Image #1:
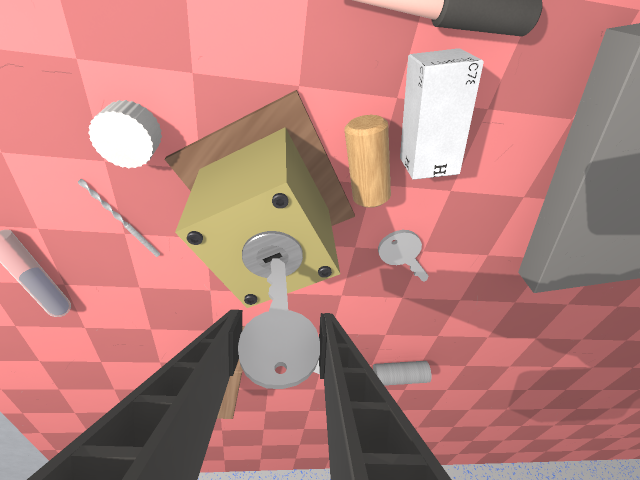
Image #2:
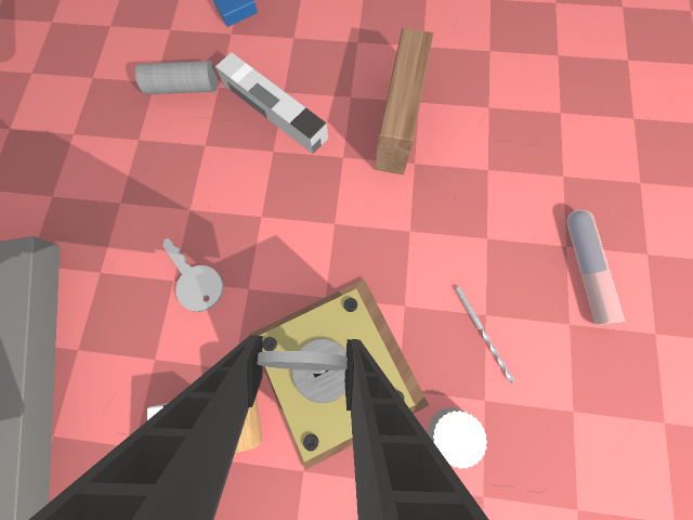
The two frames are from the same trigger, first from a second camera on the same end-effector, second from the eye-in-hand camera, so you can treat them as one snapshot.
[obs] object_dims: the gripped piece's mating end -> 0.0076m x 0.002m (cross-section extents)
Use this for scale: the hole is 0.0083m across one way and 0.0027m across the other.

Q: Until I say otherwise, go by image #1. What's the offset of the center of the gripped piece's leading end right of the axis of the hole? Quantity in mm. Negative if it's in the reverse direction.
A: +1.2

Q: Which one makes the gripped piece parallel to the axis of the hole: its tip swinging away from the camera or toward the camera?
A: away

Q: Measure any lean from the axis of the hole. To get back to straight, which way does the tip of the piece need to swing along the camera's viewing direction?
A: Away from the camera

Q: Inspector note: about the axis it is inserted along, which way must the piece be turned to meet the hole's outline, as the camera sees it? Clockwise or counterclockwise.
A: counterclockwise

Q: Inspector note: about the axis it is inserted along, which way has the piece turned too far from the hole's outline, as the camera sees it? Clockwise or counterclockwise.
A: clockwise
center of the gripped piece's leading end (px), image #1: (275, 260)
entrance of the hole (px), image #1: (272, 257)
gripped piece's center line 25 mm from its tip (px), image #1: (277, 310)
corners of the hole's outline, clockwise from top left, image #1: (262, 259), (279, 252), (282, 256), (265, 263)
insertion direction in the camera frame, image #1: [-0.07, -0.64, 0.76]
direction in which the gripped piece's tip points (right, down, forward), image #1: [-0.11, -0.71, 0.69]
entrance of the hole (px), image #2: (322, 370)
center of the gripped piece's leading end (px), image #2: (319, 371)
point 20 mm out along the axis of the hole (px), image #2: (318, 371)
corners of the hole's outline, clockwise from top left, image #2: (312, 371), (330, 362), (333, 368), (314, 378)
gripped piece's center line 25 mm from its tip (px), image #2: (310, 365)
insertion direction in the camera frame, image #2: [0.03, 0.26, 0.97]
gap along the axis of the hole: 1.7 mm
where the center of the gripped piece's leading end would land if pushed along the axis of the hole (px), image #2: (319, 371)
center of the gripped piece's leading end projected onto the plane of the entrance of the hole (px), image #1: (275, 257)

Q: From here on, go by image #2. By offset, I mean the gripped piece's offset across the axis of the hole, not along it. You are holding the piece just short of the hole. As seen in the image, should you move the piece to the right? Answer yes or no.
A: Yes
